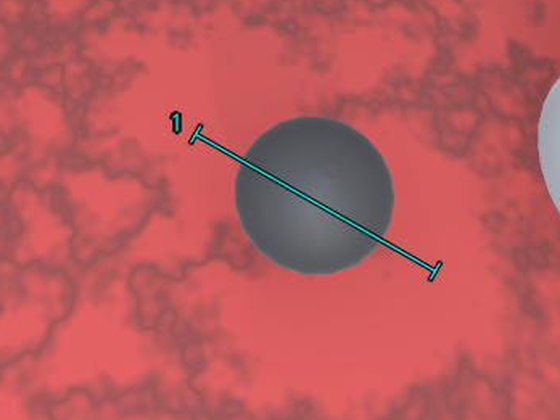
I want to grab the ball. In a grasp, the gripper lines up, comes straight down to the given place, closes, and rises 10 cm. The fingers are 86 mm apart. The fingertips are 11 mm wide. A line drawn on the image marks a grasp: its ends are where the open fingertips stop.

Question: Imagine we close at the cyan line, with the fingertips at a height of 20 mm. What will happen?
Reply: It's held firmly, and lifts cleanly.
